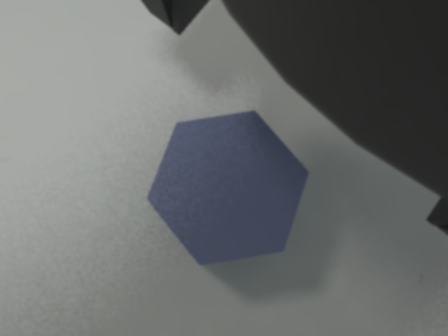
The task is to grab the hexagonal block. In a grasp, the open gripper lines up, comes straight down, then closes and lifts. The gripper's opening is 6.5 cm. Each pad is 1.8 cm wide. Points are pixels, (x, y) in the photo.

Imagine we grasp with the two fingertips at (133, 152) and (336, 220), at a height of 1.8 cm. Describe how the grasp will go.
It's held firmly, and lifts cleanly.
